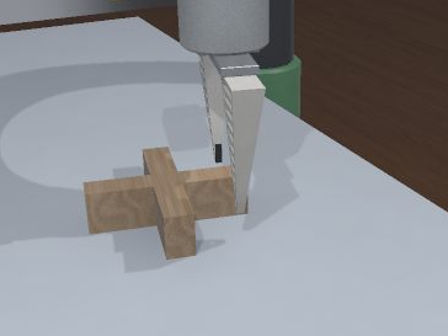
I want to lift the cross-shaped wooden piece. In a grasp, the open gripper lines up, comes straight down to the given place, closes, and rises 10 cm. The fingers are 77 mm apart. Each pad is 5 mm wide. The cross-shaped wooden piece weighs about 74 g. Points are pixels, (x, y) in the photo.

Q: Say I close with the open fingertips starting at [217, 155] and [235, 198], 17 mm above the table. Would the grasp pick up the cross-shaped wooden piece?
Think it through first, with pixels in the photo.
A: Way in: clear.
The fingers overlap it by 14 mm from their tips.
Width at the pads: 21 mm
Once gripped, the pads press on it about 15° from head-on.
Weight: about 74 g
Center of mass: [167, 198], 46 mm horizontally from the middle of where it's gripped
The pads can hold that.
Answer: Yes.
